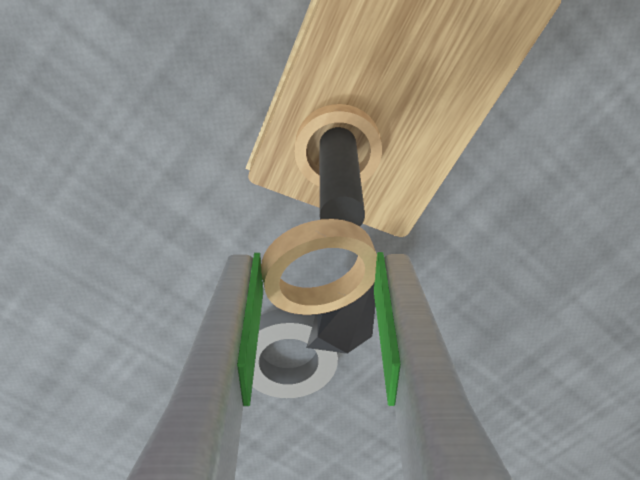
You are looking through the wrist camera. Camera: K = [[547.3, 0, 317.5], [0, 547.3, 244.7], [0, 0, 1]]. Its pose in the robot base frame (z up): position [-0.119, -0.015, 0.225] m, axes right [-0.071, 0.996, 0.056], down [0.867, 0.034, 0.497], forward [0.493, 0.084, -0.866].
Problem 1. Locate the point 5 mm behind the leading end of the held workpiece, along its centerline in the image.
(322, 275)

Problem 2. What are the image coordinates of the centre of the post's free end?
(342, 215)

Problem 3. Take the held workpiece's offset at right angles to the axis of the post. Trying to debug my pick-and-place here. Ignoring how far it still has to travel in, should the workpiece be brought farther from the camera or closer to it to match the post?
Closer

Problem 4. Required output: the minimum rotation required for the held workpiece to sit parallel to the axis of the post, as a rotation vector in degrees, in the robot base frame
[13, -9, -2]

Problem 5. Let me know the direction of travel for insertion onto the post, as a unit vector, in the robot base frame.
[-0.13, 0.05, -0.99]

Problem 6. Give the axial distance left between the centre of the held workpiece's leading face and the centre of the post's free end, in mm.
16.7 mm

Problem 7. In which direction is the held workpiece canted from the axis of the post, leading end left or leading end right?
Left

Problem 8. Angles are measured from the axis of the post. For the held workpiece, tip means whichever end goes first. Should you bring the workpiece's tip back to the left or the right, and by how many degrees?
The right, 12°

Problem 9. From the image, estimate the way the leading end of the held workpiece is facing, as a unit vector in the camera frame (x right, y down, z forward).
[-0.22, -0.72, 0.66]

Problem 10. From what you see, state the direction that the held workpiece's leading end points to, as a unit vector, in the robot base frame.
[-0.28, -0.18, -0.94]

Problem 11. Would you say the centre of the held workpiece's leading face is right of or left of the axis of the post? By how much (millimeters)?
Left, 6.7 mm

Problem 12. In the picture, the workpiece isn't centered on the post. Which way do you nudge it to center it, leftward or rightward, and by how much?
Rightward, 6.7 mm

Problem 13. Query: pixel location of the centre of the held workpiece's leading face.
(317, 260)

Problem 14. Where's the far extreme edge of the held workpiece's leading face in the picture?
(317, 295)

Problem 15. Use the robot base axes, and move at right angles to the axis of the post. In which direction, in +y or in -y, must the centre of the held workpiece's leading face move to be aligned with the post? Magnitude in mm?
+y, 6.5 mm

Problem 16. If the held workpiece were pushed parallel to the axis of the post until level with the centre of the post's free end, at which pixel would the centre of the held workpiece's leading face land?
(317, 220)

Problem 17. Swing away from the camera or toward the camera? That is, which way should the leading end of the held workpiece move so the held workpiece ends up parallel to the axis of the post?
Away

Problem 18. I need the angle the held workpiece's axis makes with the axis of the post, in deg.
16 deg
